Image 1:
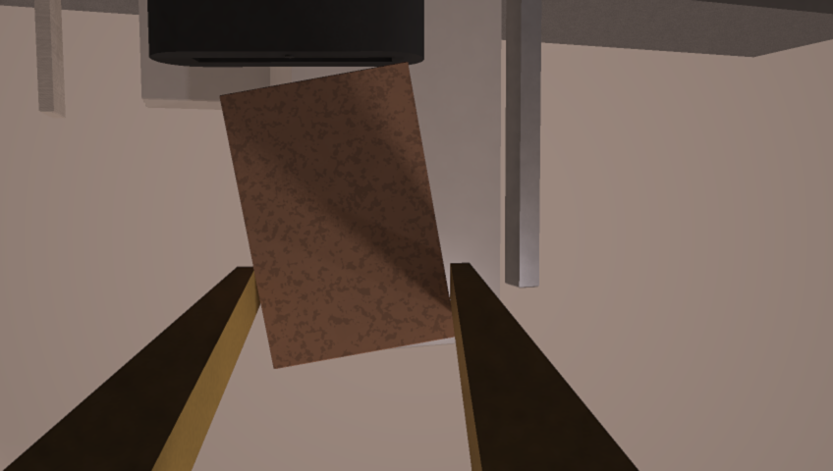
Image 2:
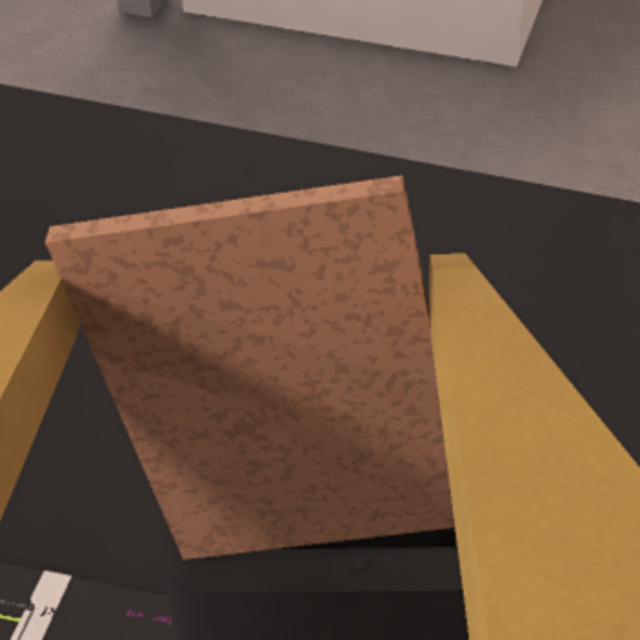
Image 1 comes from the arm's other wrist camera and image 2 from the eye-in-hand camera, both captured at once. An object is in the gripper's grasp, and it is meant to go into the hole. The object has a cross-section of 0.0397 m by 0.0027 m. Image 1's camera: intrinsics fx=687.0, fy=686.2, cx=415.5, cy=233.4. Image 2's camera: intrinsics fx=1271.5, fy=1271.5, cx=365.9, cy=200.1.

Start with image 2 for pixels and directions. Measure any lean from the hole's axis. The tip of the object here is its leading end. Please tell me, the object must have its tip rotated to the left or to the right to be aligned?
To the left.
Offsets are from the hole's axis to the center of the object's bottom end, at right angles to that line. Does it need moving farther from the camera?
Yes.
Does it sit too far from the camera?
No.
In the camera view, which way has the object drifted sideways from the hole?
To the left
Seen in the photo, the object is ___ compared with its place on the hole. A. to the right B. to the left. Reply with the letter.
B
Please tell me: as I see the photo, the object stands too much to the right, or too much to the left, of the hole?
Too much to the left
